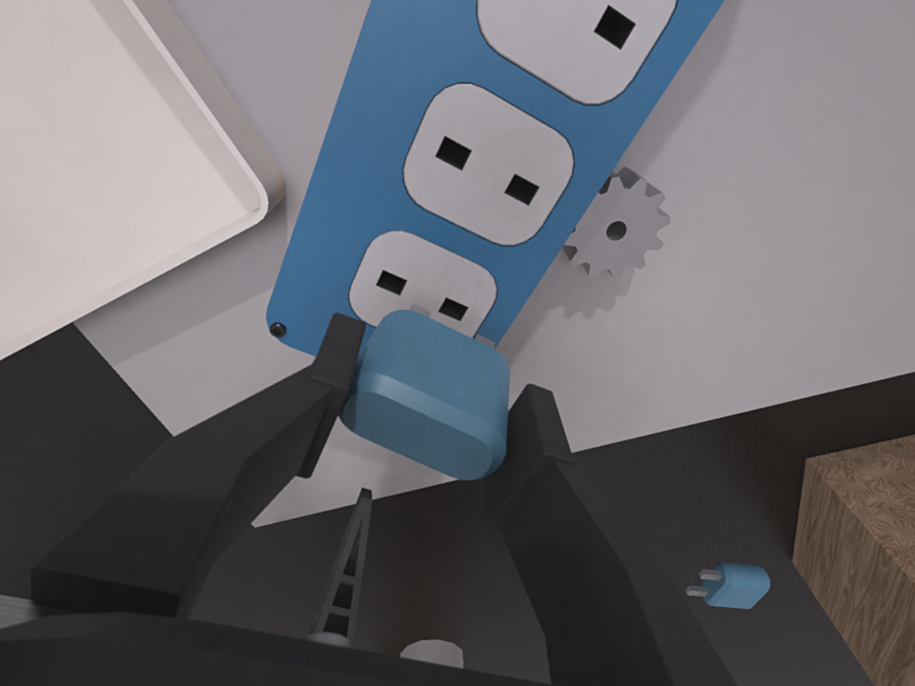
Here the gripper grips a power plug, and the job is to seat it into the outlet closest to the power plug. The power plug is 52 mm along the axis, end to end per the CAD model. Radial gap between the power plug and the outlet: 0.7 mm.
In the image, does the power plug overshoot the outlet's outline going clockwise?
No.

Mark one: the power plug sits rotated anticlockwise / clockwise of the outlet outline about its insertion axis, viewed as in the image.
anticlockwise

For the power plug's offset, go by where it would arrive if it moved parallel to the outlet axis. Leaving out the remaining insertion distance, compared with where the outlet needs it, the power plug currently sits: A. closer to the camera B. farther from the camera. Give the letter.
B

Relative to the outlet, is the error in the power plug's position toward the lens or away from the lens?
Away from the lens

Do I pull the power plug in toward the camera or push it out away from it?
Pull it in toward the camera, 5 mm.

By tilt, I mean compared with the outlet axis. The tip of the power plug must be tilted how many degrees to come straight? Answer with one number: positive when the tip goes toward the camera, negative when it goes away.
+4°

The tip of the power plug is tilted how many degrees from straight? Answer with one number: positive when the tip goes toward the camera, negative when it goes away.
-4°

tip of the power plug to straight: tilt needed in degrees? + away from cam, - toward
-4°

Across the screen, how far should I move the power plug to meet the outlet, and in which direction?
9 mm to the left

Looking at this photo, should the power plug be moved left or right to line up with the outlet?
It should be moved left.

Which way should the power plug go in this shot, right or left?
It should go left.

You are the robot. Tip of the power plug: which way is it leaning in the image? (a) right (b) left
a

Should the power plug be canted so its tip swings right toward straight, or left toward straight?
Left

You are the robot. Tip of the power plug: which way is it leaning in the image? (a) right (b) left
a
